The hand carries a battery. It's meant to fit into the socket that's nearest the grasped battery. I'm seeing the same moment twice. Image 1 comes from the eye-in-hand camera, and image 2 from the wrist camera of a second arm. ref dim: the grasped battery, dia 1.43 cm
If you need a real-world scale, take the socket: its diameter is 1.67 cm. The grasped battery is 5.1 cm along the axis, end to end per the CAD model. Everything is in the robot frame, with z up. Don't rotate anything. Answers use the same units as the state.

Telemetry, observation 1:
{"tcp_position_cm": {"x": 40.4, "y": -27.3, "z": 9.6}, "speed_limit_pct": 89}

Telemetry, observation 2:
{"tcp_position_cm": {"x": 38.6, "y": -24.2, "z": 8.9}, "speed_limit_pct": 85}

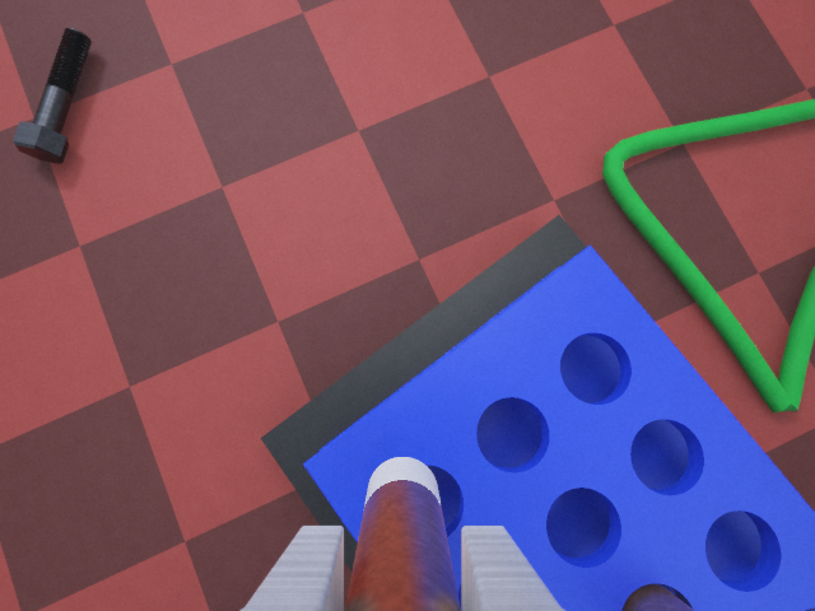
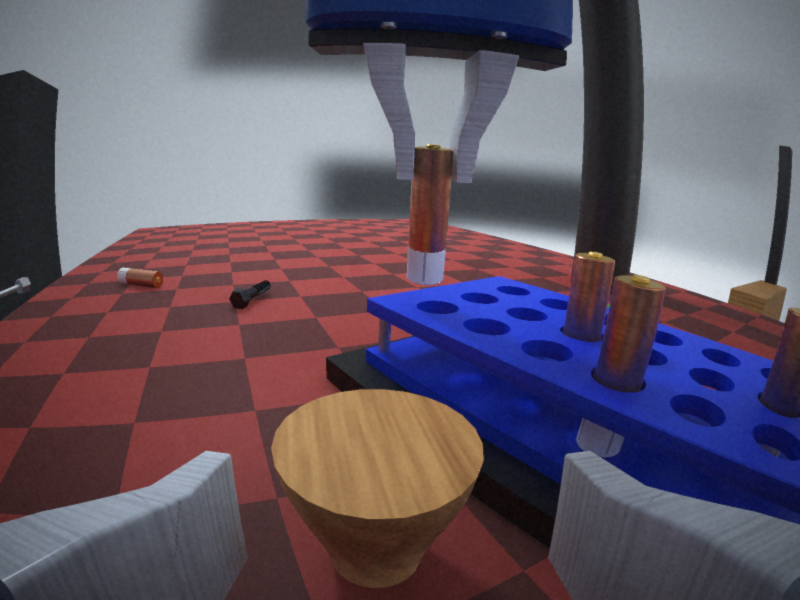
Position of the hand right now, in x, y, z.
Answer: {"x": 38.6, "y": -24.2, "z": 8.9}
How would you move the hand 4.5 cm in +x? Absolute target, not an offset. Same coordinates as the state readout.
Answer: {"x": 43.1, "y": -24.2, "z": 8.9}
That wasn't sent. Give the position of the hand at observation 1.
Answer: {"x": 40.4, "y": -27.3, "z": 9.6}
